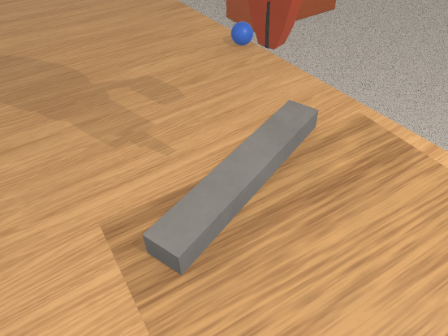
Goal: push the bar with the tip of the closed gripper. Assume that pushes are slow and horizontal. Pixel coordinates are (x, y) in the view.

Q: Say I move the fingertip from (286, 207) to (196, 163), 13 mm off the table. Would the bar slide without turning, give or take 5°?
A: No
